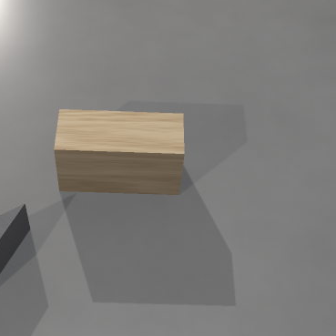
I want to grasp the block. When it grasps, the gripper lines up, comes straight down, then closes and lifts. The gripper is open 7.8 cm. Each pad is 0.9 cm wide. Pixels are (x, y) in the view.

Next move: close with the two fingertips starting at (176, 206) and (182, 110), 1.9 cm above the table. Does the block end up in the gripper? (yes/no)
yes
